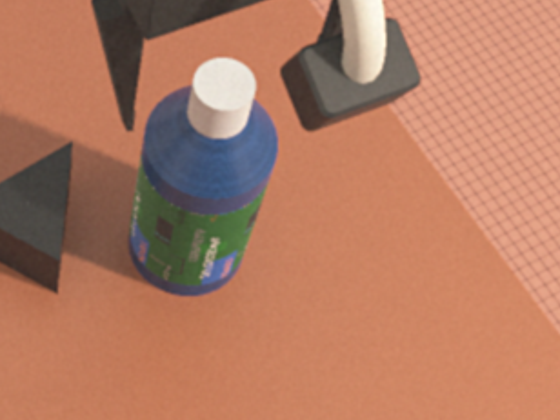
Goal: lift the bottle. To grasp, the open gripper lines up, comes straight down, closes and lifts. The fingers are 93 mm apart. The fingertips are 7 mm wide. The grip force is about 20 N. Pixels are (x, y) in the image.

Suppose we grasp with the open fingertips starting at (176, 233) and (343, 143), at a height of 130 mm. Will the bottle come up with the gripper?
No.
